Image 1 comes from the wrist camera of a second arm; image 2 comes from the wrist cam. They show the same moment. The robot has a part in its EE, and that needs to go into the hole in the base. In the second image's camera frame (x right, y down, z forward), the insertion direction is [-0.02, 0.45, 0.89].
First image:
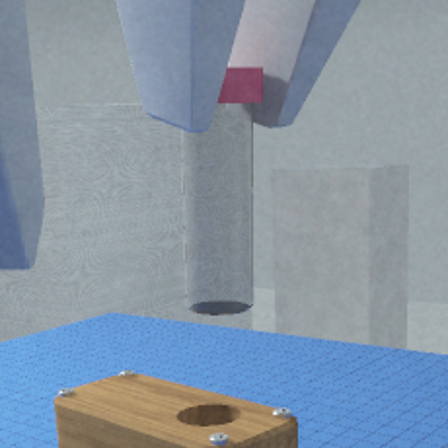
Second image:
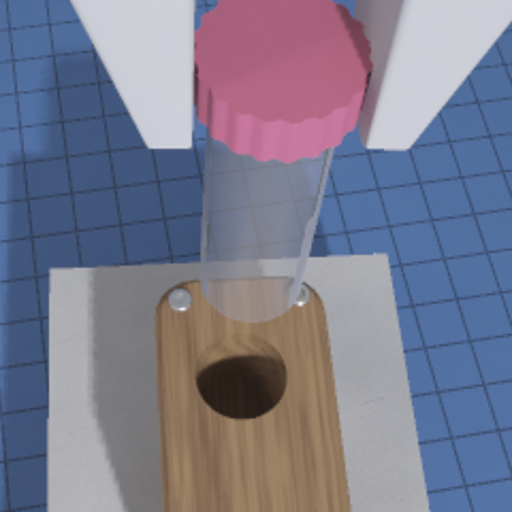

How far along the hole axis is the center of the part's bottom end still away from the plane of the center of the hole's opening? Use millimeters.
31 mm
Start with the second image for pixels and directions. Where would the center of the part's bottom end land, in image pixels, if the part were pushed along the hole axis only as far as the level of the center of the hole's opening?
(240, 345)
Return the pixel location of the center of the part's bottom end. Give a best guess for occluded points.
(250, 279)
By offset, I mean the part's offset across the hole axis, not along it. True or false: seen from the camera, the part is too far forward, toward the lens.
False
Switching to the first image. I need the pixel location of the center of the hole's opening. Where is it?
(209, 414)
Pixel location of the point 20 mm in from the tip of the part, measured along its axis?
(218, 231)
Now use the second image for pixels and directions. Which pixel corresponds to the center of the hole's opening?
(241, 375)
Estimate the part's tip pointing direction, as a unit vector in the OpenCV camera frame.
[-0.02, 0.49, 0.87]
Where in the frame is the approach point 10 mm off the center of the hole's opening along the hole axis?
(244, 357)
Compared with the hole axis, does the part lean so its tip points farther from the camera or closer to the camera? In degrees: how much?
3° closer
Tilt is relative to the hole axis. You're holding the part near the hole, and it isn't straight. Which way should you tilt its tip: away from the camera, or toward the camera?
away
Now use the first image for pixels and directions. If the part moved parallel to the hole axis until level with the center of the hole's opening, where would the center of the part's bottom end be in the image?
(225, 419)
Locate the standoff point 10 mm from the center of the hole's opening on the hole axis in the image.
(207, 380)
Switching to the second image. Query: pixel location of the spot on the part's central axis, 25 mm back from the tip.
(261, 201)
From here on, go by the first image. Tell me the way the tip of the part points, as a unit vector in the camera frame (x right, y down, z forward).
[0.03, 0.95, 0.30]
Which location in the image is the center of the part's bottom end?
(219, 307)
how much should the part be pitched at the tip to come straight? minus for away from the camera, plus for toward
+2°
